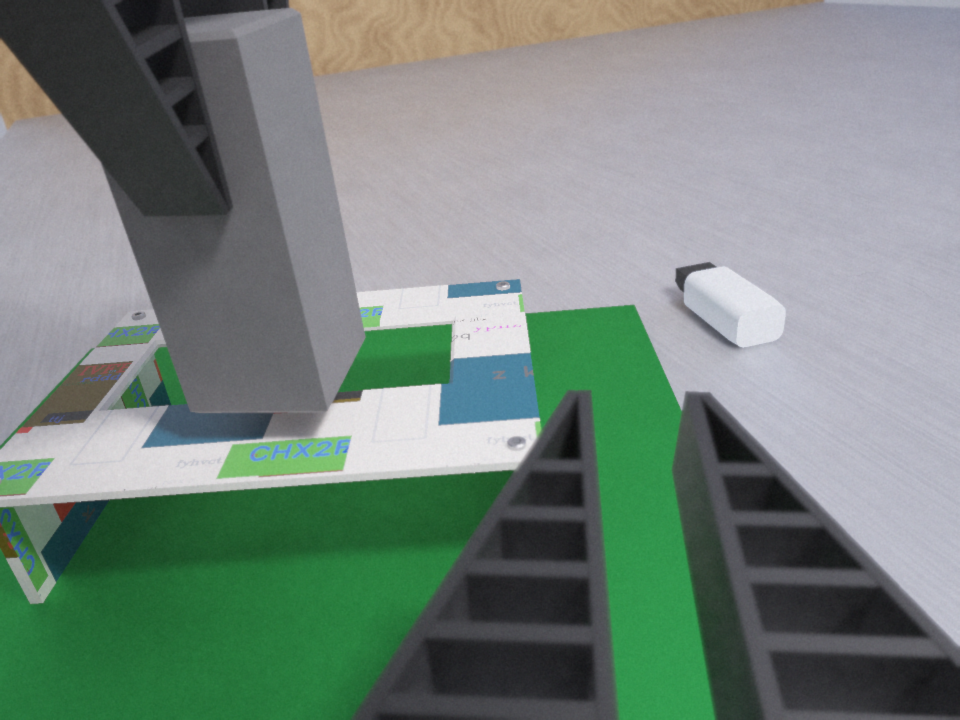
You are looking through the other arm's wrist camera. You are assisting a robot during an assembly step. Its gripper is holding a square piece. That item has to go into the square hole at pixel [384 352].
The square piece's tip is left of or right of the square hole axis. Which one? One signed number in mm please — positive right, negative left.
-25

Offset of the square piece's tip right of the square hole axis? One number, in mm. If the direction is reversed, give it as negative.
-25

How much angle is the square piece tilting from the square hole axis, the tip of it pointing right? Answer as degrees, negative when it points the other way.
1

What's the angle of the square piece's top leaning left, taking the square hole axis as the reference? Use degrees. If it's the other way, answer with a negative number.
1

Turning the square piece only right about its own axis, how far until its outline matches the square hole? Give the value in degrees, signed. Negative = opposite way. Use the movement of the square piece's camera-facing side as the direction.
8

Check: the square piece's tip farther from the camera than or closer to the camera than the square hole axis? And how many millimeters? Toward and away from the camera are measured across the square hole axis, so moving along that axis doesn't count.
19 mm closer

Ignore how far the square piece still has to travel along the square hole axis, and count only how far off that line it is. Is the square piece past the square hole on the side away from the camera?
No

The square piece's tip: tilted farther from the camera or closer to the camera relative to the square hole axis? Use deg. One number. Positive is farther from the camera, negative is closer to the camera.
1

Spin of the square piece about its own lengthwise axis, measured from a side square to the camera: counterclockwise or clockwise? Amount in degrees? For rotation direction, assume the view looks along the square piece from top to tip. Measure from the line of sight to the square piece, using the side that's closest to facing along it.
27° clockwise
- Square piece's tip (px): [284, 376]
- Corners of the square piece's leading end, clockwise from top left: [250, 346], [360, 344], [325, 412], [199, 412]
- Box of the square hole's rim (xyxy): [305, 317, 452, 392]
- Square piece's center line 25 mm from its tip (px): [257, 278]
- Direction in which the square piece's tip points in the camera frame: [0.09, 0.85, 0.51]
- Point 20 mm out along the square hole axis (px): [372, 283]
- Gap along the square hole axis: 9 mm
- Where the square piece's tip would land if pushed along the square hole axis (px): [292, 408]
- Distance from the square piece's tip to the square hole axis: 31 mm
